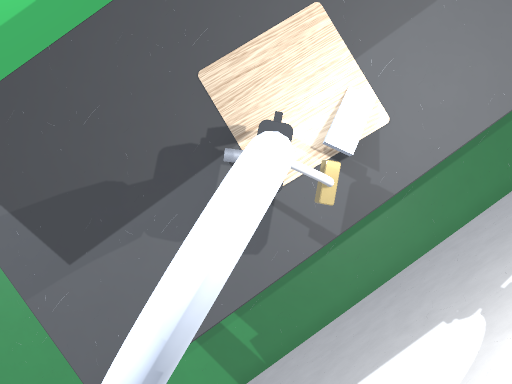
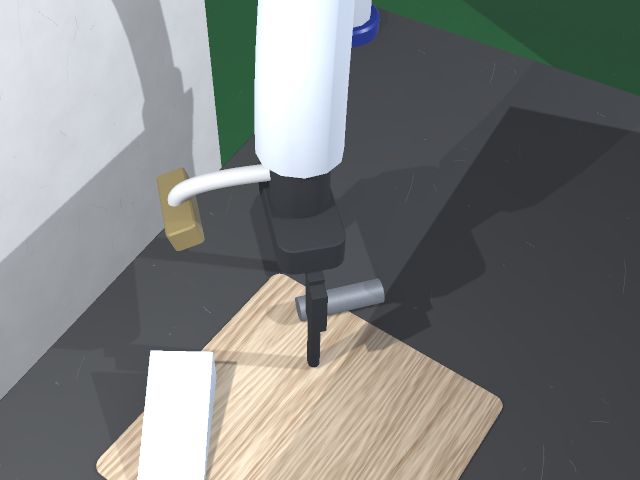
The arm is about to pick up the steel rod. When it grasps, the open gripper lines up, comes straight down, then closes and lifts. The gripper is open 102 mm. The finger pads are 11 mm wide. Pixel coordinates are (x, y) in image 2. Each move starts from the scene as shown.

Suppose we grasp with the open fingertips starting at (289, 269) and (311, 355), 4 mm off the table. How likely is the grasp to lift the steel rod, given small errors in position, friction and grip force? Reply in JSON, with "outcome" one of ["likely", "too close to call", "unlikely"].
{"outcome": "likely"}

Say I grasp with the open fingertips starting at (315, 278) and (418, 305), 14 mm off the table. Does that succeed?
No.

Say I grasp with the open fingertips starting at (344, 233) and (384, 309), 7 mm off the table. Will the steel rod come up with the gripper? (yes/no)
yes
